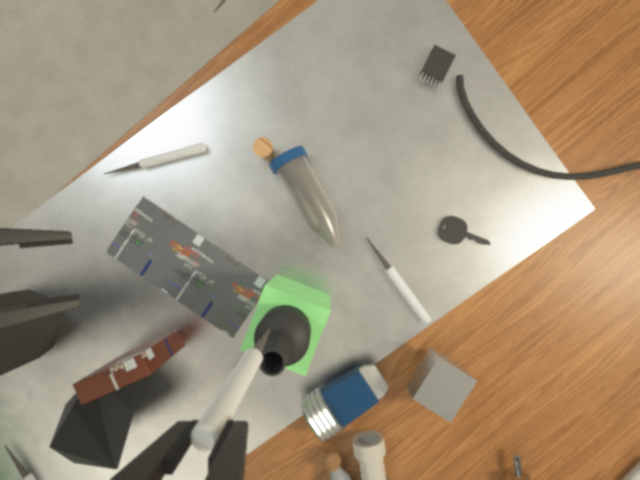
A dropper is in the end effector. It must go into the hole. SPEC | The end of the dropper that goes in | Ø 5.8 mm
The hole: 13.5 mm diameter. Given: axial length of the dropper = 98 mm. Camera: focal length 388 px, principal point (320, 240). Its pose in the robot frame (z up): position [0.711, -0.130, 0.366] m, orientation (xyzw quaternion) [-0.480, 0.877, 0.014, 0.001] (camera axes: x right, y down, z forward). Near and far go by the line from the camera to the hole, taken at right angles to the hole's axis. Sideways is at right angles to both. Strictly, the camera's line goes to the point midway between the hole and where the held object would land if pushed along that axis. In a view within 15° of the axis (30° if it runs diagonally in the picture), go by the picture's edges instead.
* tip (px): (269, 330)
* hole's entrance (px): (272, 362)
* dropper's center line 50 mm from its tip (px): (245, 369)
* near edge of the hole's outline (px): (277, 352)
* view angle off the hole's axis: 20.3°
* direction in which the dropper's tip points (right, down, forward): [0.07, -0.10, 0.99]
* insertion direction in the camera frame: [0.02, -0.02, 1.00]
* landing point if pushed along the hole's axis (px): (271, 325)
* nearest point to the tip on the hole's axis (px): (269, 368)
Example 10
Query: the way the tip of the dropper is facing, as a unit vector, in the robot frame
[0.04, -0.09, -1.00]
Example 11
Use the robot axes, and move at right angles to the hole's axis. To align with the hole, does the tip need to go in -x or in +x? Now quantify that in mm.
-x, 18 mm
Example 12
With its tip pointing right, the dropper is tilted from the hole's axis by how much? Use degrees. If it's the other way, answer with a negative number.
+0.8
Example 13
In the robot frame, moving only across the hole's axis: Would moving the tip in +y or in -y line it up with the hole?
+y
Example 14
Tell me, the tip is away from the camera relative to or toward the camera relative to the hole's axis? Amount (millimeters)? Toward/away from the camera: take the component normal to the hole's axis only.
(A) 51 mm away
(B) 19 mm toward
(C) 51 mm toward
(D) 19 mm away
B
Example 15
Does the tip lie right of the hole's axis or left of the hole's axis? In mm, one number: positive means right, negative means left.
-9
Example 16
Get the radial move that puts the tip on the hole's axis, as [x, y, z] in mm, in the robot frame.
[-18.1, 11.5, 0.0]
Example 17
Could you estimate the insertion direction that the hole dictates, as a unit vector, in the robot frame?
[0.00, 0.00, -1.00]
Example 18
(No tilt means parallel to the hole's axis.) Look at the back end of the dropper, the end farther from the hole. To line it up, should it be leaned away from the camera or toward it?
Toward it
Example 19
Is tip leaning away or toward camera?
toward
